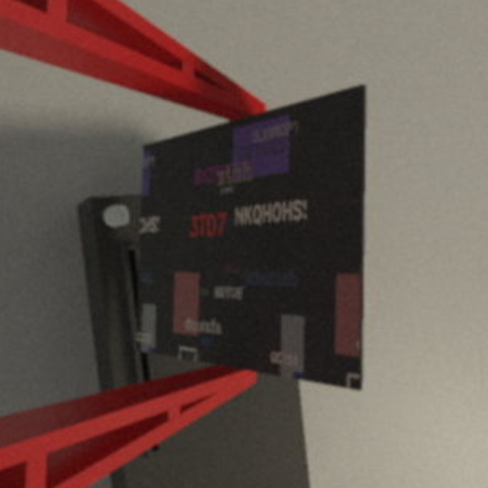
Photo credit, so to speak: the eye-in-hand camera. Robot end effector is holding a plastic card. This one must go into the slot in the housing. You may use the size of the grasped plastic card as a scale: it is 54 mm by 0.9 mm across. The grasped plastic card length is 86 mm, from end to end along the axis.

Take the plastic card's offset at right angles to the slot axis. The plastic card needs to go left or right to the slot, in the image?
Right
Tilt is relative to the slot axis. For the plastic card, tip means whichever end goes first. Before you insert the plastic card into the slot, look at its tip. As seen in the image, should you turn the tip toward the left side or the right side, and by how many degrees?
The right side, 14.6 degrees
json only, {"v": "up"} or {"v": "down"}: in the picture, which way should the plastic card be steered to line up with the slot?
{"v": "down"}
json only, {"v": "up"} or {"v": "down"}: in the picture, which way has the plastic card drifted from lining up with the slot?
{"v": "up"}
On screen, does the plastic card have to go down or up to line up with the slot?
Down
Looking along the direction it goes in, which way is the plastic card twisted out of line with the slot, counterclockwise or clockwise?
It's twisted 8.0° clockwise out of line.
